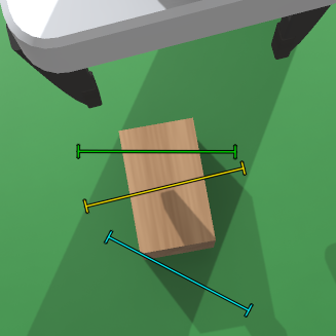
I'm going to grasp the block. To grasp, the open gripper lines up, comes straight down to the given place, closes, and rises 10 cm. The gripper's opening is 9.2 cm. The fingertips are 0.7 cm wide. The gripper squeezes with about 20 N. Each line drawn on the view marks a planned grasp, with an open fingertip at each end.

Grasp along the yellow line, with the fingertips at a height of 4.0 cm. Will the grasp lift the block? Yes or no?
Yes
